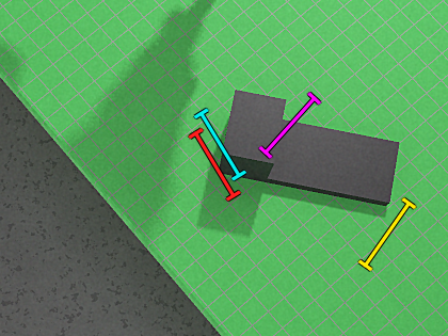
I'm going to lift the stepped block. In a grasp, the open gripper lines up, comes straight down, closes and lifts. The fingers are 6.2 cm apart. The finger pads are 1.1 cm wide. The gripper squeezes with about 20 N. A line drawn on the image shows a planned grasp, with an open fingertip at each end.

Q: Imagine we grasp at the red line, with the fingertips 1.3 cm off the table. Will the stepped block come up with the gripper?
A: No.
